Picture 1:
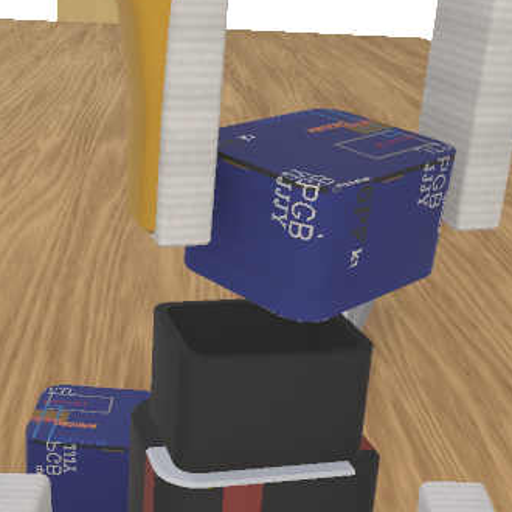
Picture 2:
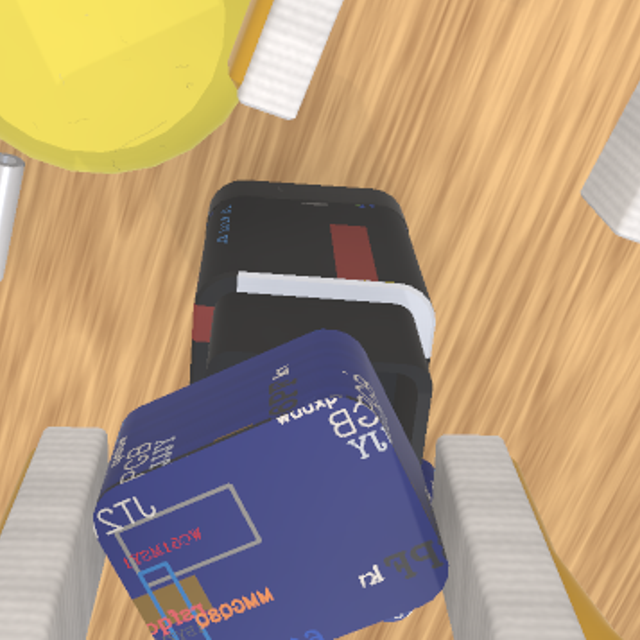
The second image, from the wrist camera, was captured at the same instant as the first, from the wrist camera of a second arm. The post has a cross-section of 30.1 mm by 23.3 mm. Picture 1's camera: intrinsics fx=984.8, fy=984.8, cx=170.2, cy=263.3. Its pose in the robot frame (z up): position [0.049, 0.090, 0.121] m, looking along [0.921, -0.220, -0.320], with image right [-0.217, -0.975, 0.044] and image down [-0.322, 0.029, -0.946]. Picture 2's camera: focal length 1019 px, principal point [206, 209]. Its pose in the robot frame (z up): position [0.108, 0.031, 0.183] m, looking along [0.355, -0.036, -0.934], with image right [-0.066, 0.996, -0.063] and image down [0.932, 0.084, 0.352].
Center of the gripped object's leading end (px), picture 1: [308, 265]
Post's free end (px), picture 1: [260, 325]
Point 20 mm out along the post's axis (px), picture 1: [269, 201]
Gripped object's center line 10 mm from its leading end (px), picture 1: [317, 204]
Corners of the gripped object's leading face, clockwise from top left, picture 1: [169, 260], [311, 216], [444, 270], [304, 330]
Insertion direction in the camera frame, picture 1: [-0.04, 0.95, 0.32]
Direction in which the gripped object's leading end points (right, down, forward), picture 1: [-0.07, 0.91, 0.41]
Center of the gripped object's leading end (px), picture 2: [270, 458]
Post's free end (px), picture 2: [313, 433]
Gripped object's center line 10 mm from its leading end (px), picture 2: [269, 500]
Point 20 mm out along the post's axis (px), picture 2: [319, 528]
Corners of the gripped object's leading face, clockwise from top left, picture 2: [104, 420], [347, 315], [435, 495], [198, 589]
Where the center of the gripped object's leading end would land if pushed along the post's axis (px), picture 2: [270, 412]
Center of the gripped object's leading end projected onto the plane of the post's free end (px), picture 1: [302, 330]
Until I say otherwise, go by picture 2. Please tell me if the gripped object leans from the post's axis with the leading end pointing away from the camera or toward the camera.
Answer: Away
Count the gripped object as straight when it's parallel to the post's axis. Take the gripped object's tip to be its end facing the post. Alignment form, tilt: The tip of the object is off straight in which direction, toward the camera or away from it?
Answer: The tip is off straight by 6° away from the camera.
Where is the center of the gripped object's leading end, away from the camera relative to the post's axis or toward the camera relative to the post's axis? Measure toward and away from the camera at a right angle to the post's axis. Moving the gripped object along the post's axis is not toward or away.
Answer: Toward
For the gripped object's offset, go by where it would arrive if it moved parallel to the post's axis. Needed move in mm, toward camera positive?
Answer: -3 mm
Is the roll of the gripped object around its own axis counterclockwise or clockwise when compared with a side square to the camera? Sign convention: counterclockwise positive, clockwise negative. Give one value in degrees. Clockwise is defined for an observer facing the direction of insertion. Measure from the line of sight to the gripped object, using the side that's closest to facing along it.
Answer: 26
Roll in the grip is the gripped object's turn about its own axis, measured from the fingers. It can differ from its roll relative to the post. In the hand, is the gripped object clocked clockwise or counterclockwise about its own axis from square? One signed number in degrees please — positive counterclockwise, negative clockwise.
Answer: 26
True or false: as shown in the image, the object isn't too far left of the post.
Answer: False
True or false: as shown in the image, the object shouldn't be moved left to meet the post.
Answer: True
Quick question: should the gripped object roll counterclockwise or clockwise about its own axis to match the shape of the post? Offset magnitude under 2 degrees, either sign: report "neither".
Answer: Clockwise
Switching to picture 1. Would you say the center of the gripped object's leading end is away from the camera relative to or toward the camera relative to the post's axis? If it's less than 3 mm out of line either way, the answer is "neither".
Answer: neither
